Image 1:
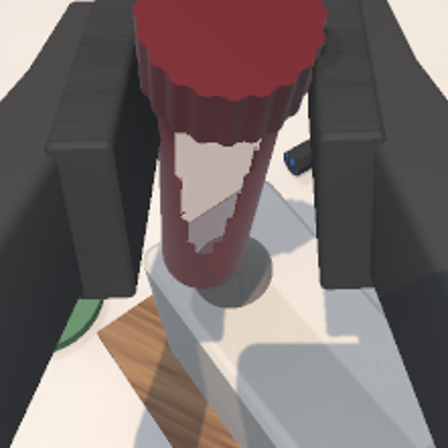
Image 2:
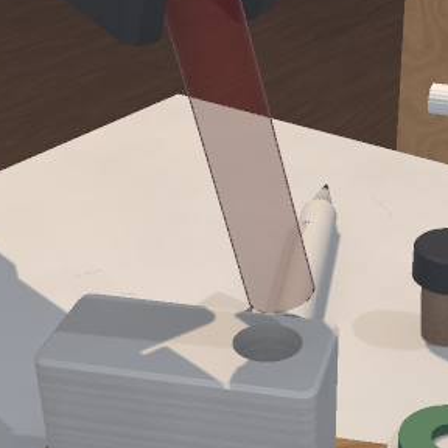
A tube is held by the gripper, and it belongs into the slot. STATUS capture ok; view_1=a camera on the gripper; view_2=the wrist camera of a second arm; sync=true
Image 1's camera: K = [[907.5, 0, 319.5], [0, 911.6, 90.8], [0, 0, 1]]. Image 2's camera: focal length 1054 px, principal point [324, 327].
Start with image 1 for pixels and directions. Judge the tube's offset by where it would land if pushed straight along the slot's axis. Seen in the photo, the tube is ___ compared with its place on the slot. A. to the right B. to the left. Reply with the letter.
B
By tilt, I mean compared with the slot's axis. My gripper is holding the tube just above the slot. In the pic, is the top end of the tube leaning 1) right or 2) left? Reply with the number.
1
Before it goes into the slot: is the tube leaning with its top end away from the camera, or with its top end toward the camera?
toward
